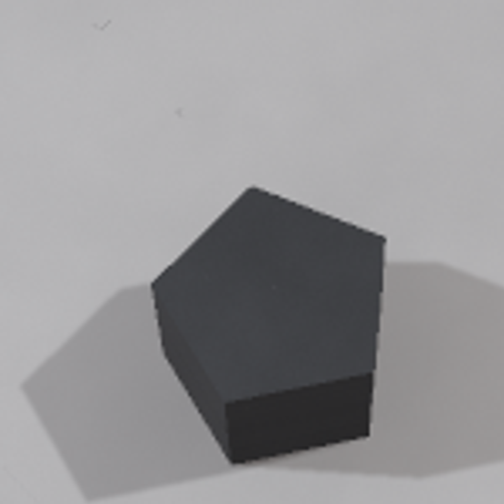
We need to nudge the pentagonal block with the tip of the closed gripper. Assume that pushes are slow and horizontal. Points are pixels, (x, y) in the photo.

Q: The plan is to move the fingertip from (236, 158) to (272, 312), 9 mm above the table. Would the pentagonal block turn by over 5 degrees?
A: No.

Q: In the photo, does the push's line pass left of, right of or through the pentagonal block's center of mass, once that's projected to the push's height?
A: Through it

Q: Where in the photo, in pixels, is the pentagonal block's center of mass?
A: (278, 330)

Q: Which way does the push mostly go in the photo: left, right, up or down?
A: down
